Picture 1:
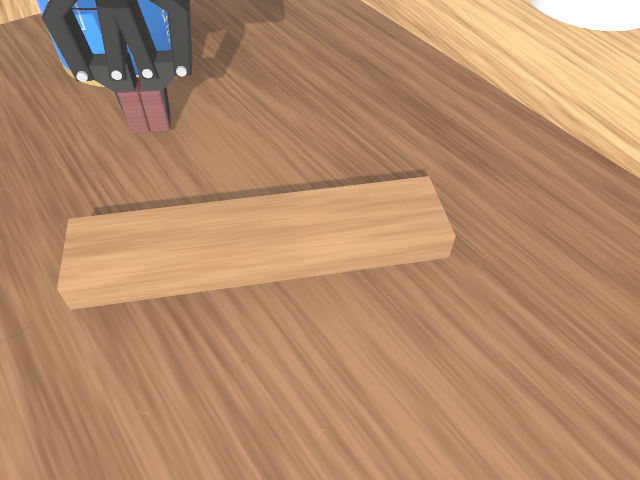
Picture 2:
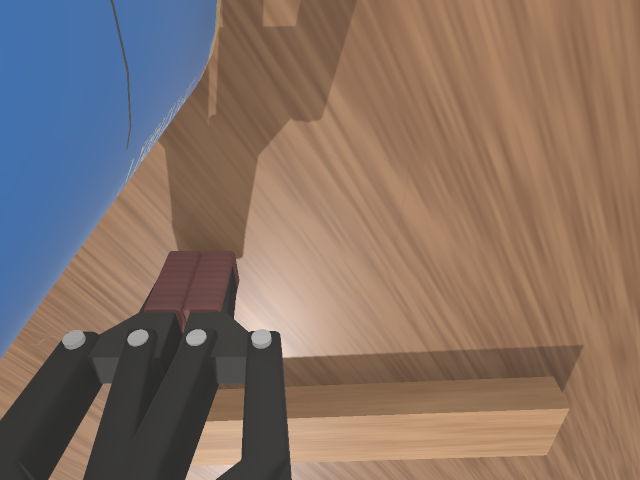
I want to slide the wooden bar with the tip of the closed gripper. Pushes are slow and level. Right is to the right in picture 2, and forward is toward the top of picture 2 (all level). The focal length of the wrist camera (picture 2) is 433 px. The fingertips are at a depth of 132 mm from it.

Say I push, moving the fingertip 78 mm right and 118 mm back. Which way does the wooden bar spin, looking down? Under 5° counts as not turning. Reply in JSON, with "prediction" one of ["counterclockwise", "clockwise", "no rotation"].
{"prediction": "no rotation"}

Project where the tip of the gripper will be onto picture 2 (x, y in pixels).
(411, 457)

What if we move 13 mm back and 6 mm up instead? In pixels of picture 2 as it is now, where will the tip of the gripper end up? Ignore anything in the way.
(207, 310)

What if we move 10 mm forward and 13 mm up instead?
(189, 271)

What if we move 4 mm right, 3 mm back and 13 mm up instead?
(209, 304)

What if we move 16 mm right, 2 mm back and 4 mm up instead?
(256, 280)
